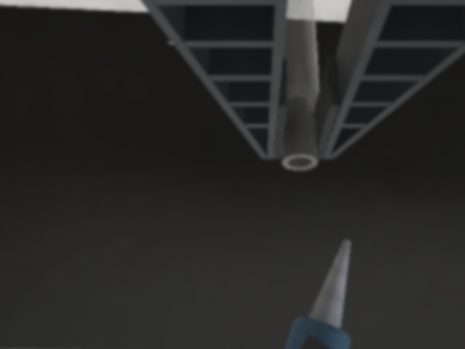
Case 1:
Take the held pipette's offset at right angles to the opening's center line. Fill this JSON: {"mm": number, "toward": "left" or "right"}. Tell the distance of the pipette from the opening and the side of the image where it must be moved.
{"mm": 10, "toward": "left"}
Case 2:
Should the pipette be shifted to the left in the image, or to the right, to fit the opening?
It should be shifted to the left.
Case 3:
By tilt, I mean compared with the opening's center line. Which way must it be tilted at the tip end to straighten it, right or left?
left
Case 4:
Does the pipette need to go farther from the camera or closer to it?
Farther from the camera, by 25 mm.
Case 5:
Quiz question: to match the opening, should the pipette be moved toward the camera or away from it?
Away from it
